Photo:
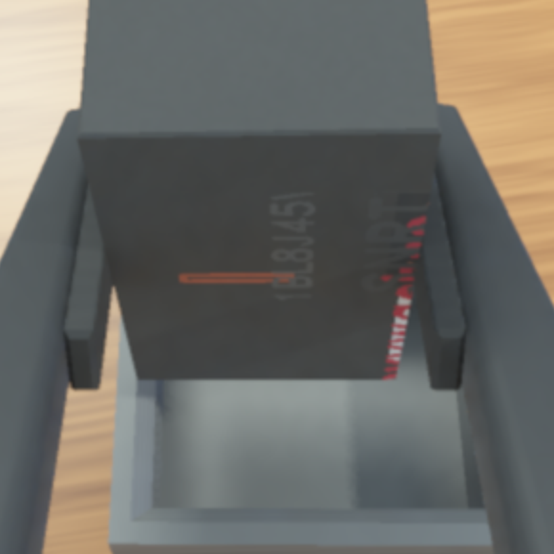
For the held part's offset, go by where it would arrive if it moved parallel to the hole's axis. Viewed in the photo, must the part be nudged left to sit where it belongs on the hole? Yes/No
No
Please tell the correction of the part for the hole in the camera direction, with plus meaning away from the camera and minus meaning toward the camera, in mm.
-5 mm
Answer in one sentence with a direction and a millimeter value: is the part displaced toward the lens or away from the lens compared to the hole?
It is displaced 5 mm away from the lens.
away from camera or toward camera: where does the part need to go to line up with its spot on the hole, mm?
toward camera, 5 mm
